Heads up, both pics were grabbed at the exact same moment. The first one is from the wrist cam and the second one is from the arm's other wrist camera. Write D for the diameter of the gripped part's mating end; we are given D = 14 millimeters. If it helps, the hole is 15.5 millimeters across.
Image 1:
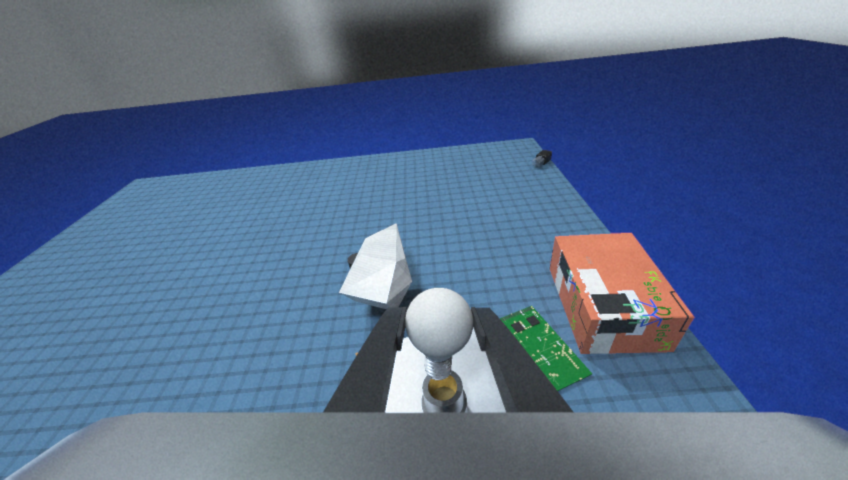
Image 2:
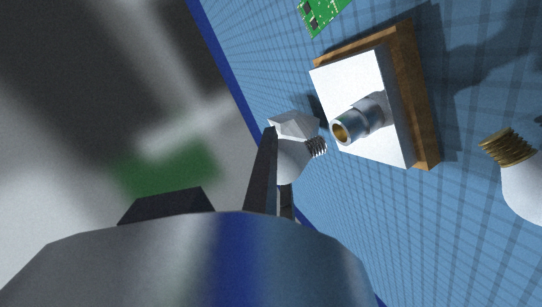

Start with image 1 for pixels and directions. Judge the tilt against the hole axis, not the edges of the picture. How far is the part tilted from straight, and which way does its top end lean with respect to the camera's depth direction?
7 degrees, top end away from the camera
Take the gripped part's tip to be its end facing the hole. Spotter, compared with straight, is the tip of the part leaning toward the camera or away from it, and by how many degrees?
Toward the camera, 7°
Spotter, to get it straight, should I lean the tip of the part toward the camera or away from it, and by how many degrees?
Away from the camera, 7°
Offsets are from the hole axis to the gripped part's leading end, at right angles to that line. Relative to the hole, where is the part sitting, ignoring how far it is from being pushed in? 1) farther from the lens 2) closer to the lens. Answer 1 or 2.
1
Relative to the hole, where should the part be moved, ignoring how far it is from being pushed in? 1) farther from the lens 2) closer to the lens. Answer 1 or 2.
2
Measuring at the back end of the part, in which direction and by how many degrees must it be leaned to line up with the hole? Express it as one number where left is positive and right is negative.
+6°
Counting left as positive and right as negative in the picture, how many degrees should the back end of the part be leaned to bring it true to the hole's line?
6°
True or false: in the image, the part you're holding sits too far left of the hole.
True
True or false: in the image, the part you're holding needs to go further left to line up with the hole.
False
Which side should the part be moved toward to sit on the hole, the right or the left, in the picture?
right
